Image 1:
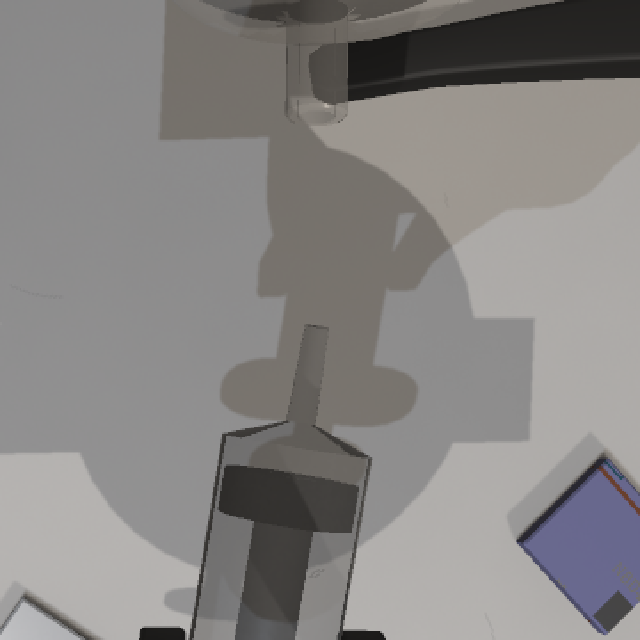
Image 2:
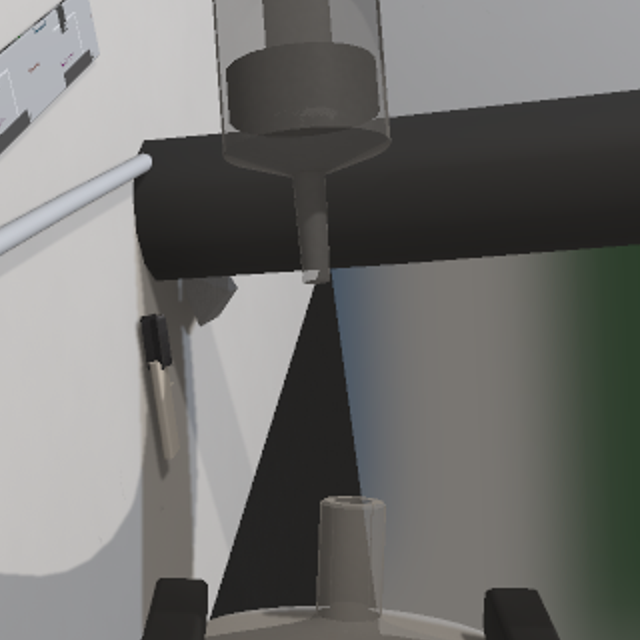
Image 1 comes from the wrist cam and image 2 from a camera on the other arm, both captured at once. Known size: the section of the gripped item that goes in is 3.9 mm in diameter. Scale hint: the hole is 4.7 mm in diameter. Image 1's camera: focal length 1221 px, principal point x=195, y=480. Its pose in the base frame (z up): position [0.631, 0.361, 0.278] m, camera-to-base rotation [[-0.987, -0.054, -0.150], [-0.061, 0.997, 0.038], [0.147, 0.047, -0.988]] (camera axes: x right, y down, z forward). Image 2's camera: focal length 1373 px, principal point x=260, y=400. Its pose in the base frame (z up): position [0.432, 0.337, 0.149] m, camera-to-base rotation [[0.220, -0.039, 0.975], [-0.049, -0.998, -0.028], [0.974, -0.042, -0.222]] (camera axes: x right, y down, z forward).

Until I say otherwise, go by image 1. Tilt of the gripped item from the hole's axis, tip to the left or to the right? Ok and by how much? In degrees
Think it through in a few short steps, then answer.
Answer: Tip at x=317, y=326
30 mm back along its center line: x=279, y=550
If it were straight, that would be at x=313, y=555
The difference has a component of 34.5 px to the left
At about 7.62 px/mm, that's 34.5 / 7.62 = 4.5 mm
Its rear end leans asin(4.5 / 30) = 9° that way, so its tip points to the right
Answer: 9 degrees right
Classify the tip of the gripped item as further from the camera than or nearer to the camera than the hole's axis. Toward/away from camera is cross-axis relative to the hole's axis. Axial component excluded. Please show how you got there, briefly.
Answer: Image 1: tip at x=317, y=326, hole at x=316, y=117
Image 2: tip at x=316, y=281, hole at x=353, y=500
Let g be the gap along the axis, d the offset away from image 1's camera, and s the offset to the right in image 1
s ≈ 0.5 mm
In image 1 it looks 26.4 mm out along the axis: 0.94 g + 0.33 d = 26.4
In image 2 it looks -5.3 mm across the axis (right is positive): -1.0 d + 0.1 s = -5.3
Solving: g = 26.2 mm, d = 5.4 mm
Answer: Further
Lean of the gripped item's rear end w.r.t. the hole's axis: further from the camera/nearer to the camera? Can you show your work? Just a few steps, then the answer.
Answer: If it were straight, the gripped item would be seen about 80° from end-on
It's seen about 86° from end-on
Its rear end leans 86 - 80 = 6° further from the camera, so its tip points nearer to the camera
Answer: Further
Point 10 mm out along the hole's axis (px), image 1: x=315, y=194
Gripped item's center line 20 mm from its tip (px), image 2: x=304, y=116
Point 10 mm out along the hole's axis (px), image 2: x=356, y=417
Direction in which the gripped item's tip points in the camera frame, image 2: [0.07, 0.99, -0.07]
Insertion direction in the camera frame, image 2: [-0.03, 1.00, 0.08]
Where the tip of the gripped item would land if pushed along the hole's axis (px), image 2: x=308, y=500
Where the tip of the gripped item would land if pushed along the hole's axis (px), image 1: x=319, y=131
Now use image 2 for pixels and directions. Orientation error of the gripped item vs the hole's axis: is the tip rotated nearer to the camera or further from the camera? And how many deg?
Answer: 8 degrees nearer
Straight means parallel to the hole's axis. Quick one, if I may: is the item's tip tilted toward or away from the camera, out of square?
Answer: Toward
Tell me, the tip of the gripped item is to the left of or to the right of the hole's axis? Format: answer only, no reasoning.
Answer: Left
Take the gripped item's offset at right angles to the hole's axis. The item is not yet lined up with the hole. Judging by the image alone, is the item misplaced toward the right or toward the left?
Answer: Toward the left
